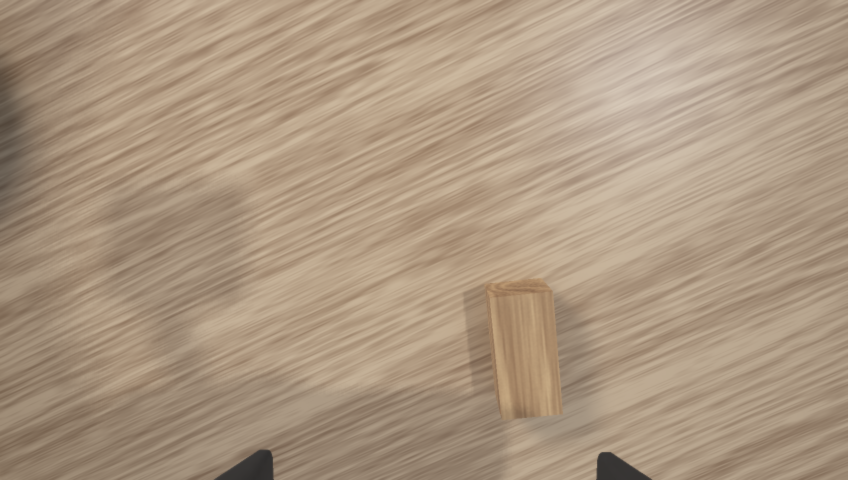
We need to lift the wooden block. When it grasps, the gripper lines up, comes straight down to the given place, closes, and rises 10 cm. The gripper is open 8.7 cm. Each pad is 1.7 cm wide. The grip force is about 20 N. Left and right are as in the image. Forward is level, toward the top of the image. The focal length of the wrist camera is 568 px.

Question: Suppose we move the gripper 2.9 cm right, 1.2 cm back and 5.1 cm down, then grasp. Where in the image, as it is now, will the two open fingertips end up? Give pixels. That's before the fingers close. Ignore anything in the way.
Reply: [394, 430] and [636, 432]

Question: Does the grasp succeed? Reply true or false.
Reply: false

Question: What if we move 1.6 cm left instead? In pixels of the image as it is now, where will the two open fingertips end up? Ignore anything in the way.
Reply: [213, 476] and [534, 479]

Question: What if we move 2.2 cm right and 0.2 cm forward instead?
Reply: [354, 472] and [679, 474]

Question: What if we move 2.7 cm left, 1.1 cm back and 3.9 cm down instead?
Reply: [228, 442] and [482, 443]

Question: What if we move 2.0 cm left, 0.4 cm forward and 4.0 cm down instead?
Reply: [246, 400] and [503, 401]
